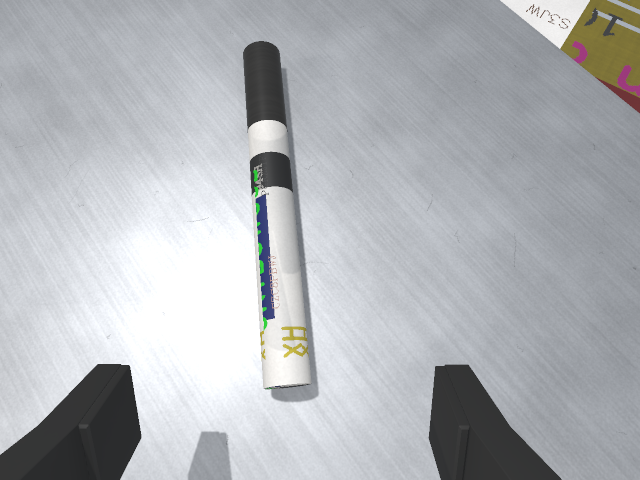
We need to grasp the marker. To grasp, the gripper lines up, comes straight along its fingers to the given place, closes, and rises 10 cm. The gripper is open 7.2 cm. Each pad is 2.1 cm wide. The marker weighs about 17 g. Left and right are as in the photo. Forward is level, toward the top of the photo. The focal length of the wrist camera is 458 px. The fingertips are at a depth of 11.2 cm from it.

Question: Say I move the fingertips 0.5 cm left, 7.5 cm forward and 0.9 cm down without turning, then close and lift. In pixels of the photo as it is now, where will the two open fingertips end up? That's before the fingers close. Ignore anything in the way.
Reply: (165, 154) and (389, 154)

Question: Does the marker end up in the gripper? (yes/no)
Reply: no

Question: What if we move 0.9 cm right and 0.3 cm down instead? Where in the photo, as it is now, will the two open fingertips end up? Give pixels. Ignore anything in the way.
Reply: (179, 401) and (466, 402)

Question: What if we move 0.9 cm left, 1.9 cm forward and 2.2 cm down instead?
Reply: (143, 338) and (380, 339)

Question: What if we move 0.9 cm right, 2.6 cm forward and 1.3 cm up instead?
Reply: (169, 283) and (471, 283)
